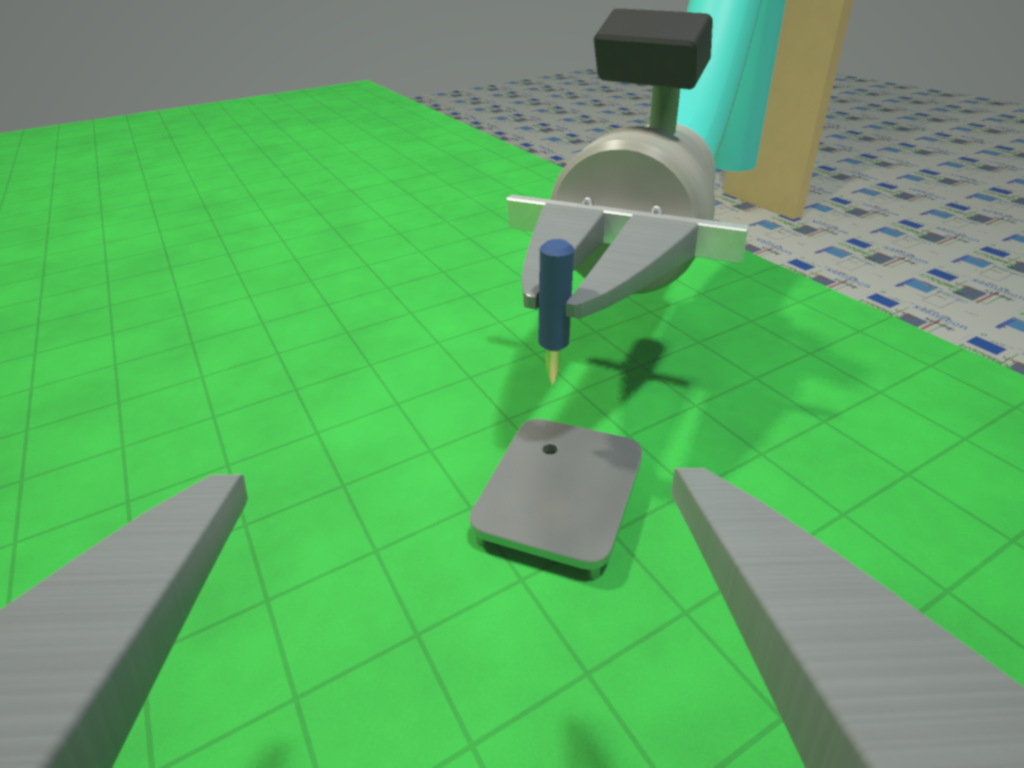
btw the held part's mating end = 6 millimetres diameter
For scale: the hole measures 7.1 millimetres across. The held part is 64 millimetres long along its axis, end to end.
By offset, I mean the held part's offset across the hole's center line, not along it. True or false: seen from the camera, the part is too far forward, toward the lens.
False
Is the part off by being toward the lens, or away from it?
Away from the lens, 3.4 mm.
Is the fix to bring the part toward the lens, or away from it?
Toward the lens, 3.4 mm.
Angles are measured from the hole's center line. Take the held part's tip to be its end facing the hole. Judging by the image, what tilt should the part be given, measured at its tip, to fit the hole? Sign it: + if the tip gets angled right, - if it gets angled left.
2°
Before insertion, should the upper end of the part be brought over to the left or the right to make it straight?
left
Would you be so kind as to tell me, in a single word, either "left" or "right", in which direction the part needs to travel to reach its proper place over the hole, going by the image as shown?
left
